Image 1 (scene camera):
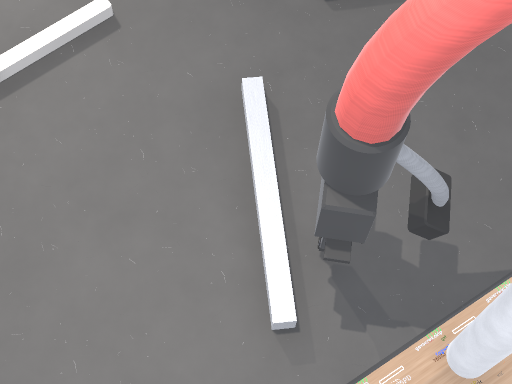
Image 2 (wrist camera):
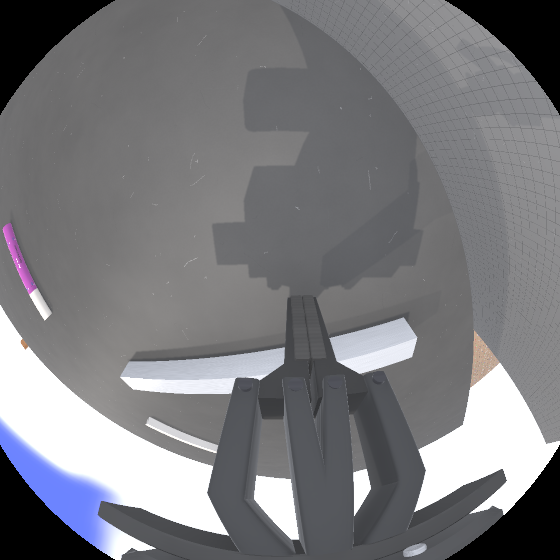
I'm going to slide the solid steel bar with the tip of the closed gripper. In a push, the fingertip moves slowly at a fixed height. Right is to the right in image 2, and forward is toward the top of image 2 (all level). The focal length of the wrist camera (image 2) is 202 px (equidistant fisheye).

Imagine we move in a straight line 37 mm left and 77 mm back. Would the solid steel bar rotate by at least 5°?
Yes

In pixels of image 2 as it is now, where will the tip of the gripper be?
(247, 386)
